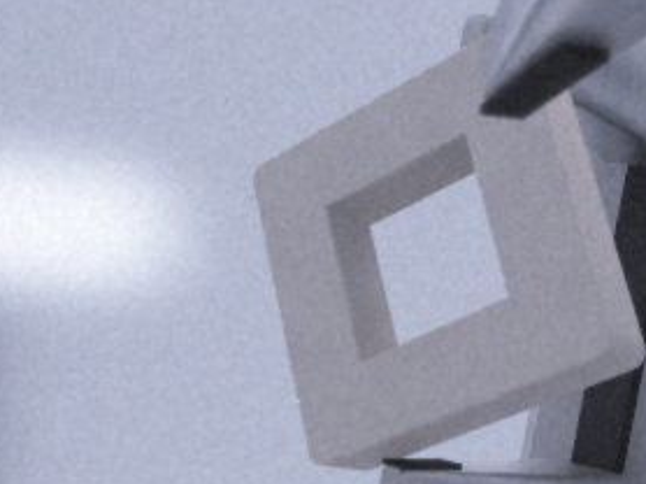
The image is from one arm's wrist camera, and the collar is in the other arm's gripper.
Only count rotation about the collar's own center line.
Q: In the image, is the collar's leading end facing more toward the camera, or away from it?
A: toward

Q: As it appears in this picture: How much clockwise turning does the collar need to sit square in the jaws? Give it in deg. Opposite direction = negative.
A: 30

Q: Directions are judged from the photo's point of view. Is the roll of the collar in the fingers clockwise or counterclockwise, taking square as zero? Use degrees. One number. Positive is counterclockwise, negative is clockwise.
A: 30

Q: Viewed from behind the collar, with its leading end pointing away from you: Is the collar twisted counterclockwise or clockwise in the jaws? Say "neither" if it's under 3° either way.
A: clockwise

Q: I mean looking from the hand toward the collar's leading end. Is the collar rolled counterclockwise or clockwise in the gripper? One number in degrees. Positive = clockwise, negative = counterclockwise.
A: 30
